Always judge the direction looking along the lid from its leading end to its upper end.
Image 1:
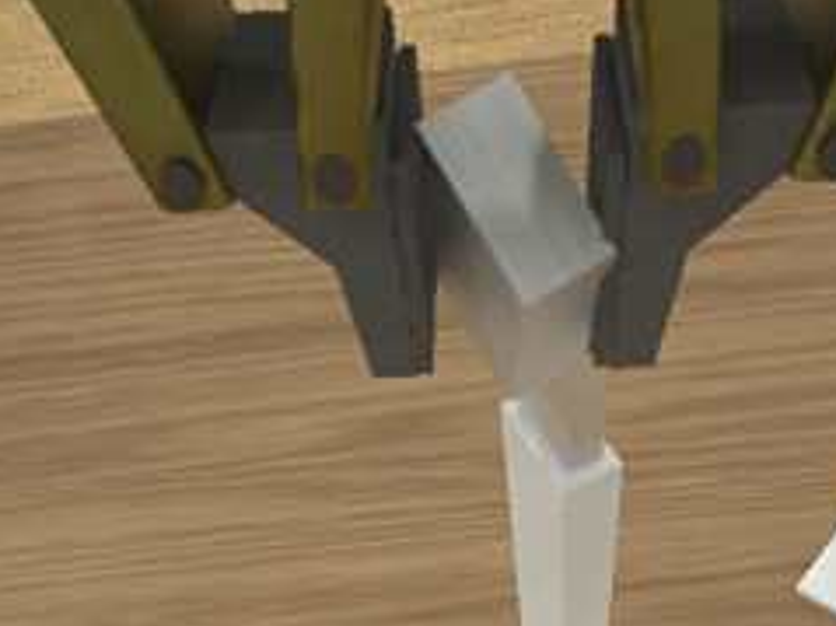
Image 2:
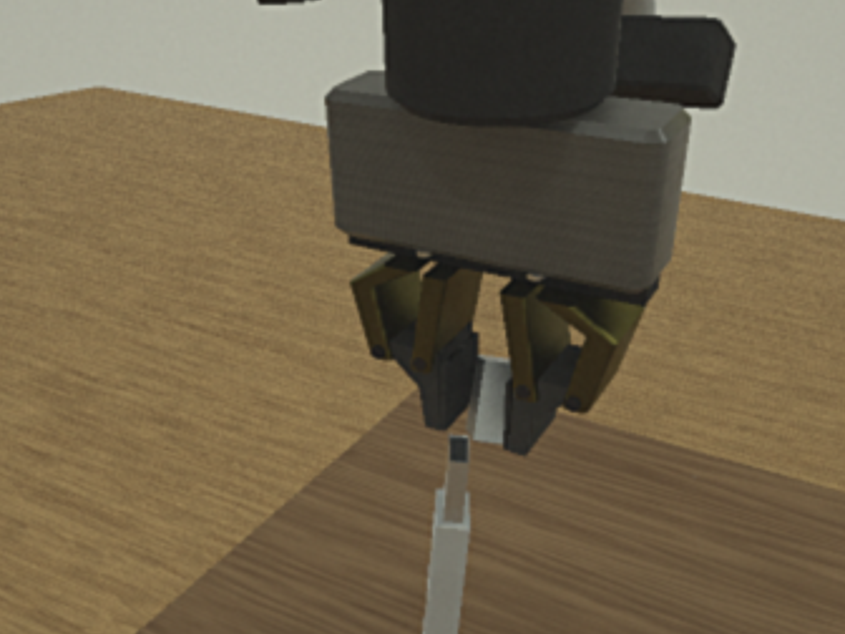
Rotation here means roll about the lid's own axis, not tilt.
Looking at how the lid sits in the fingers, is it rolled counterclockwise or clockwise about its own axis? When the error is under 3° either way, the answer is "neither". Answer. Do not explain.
clockwise
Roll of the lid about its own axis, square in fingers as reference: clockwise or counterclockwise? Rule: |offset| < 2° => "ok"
clockwise
